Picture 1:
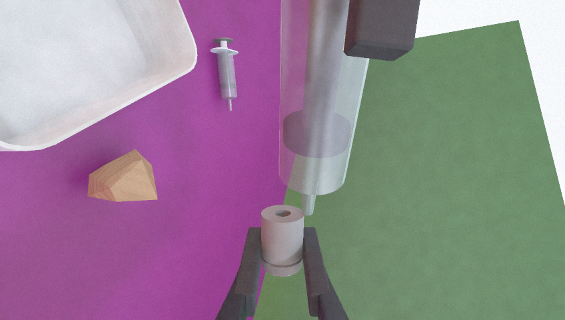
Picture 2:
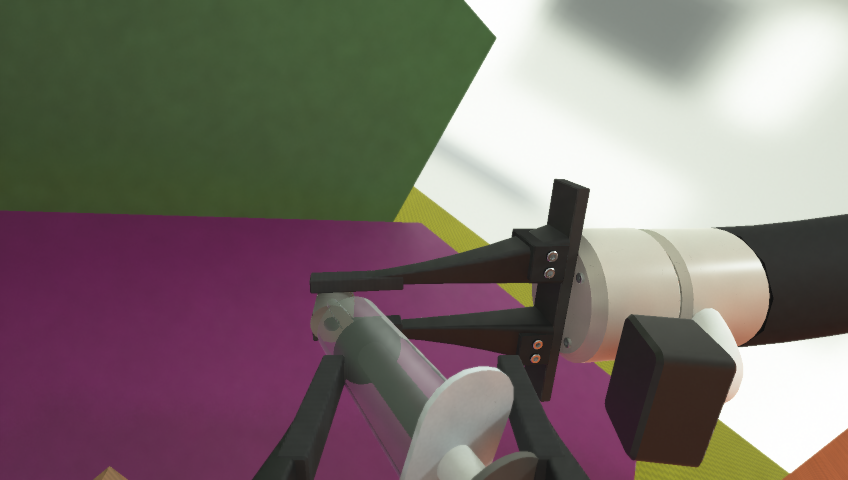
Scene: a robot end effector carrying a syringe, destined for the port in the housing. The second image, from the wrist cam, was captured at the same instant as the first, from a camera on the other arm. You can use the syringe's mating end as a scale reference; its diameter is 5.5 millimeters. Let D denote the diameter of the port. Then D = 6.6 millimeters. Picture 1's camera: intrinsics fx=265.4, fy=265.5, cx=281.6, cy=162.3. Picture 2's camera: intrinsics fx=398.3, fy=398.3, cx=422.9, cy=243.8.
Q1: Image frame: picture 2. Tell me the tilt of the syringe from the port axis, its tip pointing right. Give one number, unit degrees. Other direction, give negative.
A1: -22
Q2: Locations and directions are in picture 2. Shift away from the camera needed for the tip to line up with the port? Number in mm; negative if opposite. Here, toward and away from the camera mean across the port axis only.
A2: 10
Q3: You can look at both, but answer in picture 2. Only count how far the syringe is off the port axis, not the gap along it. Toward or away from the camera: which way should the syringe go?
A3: Away from the camera
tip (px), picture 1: (307, 211)
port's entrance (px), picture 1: (282, 213)
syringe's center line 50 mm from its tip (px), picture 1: (320, 92)
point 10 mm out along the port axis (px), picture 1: (283, 189)
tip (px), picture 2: (332, 303)
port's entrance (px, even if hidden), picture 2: (331, 324)
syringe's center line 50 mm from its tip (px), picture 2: (385, 372)
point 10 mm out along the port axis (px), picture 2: (329, 337)
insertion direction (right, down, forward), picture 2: [-0.14, -0.33, 0.93]
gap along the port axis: 1 mm
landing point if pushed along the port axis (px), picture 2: (332, 302)
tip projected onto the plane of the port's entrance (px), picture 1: (307, 213)
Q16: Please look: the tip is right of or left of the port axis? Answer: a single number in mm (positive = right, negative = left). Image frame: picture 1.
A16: 10
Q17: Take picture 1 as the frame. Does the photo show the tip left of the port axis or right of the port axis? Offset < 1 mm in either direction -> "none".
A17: right
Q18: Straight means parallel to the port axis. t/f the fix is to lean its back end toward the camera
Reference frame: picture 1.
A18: false
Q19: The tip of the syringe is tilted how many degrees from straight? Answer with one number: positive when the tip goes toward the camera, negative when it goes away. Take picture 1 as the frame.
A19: -23°
